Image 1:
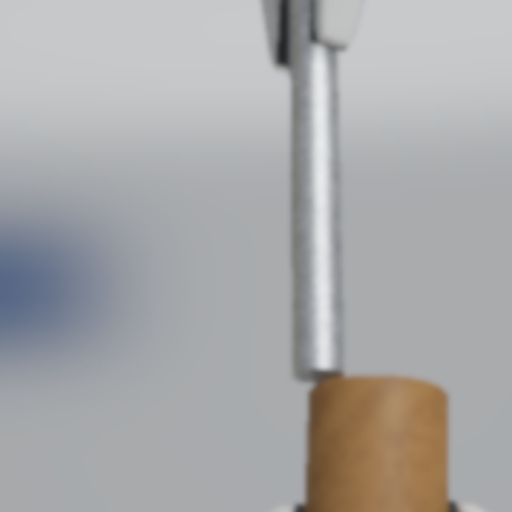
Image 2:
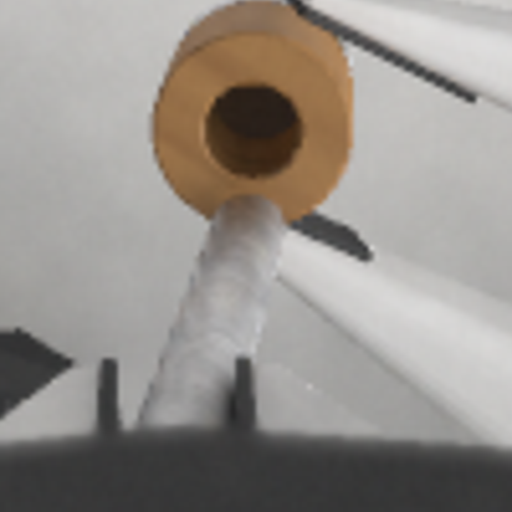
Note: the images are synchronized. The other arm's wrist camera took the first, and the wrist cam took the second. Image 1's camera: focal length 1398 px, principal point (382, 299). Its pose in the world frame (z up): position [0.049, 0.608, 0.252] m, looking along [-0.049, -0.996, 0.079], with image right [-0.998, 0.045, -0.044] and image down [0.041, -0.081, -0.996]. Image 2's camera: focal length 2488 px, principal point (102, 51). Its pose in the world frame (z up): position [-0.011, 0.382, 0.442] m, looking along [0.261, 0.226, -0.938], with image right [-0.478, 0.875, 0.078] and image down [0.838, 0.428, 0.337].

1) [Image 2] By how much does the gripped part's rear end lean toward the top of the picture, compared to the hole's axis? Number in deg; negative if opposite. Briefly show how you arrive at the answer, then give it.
Tip at (248, 229)
30 mm back along its center line: (212, 340)
If it were straight, that would be at (231, 330)
The difference has a component of 11.0 px toward the bottom of the picture
At about 13.76 px/mm, that's 11.0 / 13.76 = 0.8 mm
Its rear end leans asin(0.8 / 30) = 2° that way, so its tip points toward the top of the picture
Final answer: -2

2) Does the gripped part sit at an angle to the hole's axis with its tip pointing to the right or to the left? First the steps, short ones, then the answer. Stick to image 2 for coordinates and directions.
Tip at (248, 229)
30 mm back along its center line: (212, 340)
If it were straight, that would be at (231, 330)
The difference has a component of 18.9 px to the left
At about 14.23 px/mm, that's 18.9 / 14.23 = 1.3 mm
Its rear end leans asin(1.3 / 30) = 2° that way, so its tip points to the right
Final answer: right

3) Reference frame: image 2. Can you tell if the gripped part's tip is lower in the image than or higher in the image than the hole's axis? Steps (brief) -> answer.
Tip at (248, 229), hole at (251, 131)
Gap along the axis ≈ 0.8 mm
Pushed straight in, it lands at (249, 227)
Its miss has a component of 95.7 px toward the bottom of the picture
Scale that way ≈ 11.9 px/mm
Offset = 95.7 / 11.9 = 8.0 mm
Final answer: lower
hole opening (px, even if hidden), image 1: (378, 392)
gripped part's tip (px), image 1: (318, 376)
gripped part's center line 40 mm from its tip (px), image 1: (314, 70)
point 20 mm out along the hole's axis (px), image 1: (381, 234)
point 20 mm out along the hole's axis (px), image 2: (241, 185)
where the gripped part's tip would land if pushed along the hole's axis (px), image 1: (318, 382)
